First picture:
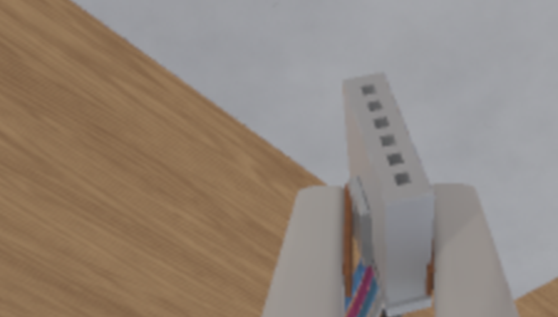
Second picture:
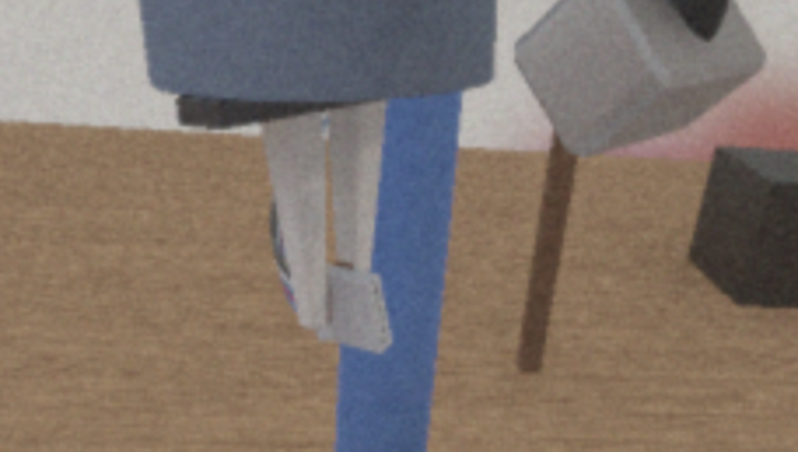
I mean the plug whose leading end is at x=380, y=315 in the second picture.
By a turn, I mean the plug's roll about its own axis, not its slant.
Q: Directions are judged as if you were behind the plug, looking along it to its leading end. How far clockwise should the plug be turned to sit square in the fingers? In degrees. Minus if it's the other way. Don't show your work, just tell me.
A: -14

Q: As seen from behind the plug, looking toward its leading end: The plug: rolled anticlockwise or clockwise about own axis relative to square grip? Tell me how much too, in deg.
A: 14° clockwise

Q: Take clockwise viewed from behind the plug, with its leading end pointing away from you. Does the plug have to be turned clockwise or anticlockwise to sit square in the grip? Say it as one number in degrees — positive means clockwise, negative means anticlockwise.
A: -14

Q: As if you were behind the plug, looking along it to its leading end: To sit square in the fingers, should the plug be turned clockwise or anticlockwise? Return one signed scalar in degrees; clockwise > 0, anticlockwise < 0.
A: -14
